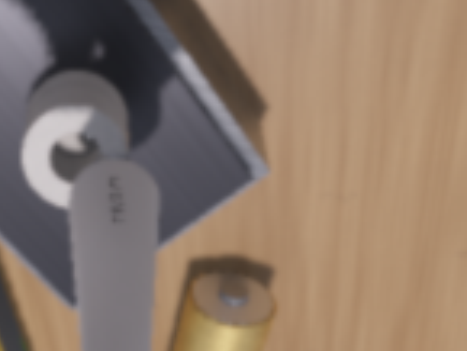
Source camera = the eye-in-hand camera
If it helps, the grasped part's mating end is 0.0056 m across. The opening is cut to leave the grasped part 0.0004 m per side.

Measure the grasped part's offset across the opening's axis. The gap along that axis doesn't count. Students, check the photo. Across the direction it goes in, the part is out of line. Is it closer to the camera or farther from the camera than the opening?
Farther
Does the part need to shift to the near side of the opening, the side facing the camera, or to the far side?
near
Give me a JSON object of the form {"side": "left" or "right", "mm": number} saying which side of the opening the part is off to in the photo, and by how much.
{"side": "right", "mm": 4.5}
